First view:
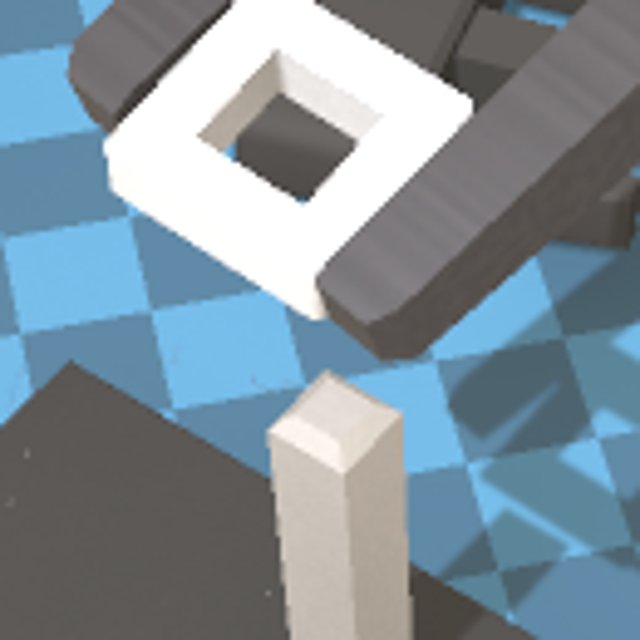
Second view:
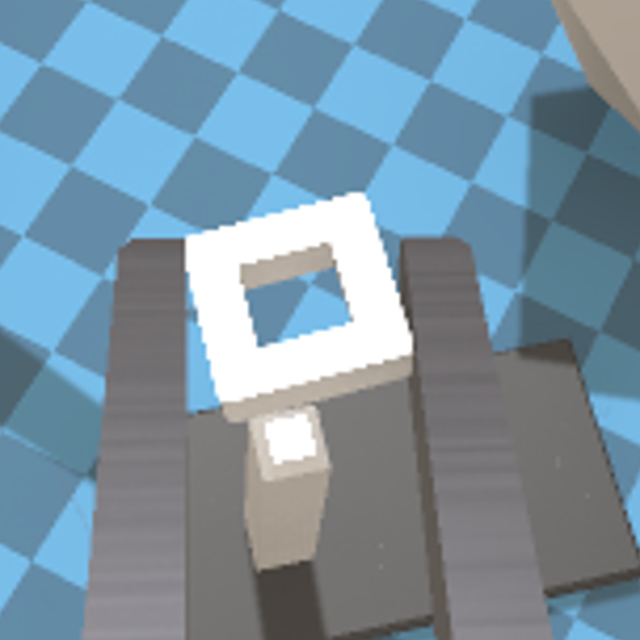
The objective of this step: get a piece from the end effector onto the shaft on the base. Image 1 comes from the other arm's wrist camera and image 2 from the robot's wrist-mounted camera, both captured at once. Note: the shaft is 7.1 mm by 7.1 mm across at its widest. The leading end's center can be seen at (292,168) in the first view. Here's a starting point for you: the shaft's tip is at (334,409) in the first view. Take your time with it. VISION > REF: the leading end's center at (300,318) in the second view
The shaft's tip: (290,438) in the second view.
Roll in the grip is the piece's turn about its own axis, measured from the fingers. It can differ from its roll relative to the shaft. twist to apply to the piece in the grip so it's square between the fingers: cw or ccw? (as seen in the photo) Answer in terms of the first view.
cw

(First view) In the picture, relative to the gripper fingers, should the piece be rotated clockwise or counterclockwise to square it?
It should be rotated clockwise.

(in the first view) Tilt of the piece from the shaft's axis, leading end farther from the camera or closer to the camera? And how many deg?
9.7 deg farther

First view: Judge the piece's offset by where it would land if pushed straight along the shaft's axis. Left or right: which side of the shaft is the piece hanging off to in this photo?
left

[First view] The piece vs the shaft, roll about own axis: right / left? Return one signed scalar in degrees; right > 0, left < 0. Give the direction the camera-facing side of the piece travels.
0.9

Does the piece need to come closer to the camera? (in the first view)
No.

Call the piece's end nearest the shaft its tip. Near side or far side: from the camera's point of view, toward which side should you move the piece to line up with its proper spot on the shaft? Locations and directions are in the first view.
Far side
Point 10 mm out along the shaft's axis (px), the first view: (327,318)
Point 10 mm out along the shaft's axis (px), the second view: (294,404)
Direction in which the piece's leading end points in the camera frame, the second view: [0.08, 0.52, 0.85]
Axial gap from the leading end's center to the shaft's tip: 26 mm
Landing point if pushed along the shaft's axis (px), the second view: (289,420)
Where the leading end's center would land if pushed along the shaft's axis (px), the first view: (314,424)

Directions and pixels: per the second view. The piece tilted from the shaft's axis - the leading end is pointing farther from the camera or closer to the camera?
Closer

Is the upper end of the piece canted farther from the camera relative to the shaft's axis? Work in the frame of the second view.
Yes
